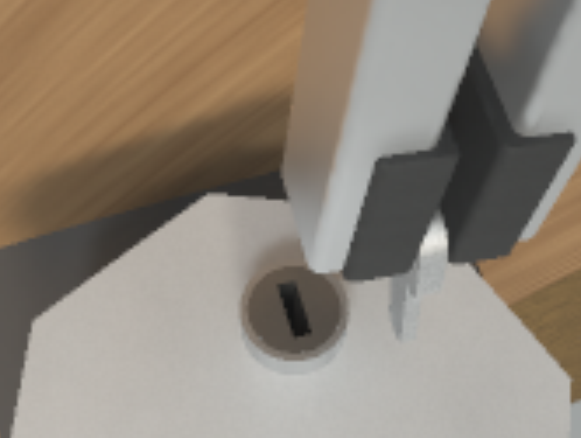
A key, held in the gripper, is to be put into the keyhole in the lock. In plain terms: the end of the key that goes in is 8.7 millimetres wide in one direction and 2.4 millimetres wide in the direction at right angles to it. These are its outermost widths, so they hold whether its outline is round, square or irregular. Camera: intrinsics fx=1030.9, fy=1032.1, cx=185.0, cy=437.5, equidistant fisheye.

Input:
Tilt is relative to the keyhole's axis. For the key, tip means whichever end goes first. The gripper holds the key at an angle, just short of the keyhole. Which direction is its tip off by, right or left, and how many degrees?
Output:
Right, 4 degrees

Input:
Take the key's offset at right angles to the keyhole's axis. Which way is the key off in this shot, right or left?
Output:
It's off to the right.

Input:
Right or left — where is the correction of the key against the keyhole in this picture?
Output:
Left

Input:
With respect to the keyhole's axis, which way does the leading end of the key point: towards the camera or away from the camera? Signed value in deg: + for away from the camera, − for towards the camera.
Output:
-1
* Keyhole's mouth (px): (294,309)
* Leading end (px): (399,323)
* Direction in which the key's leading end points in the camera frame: [0.15, 0.28, 0.95]
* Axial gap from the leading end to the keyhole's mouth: 0.3 mm
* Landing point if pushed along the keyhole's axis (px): (399,324)
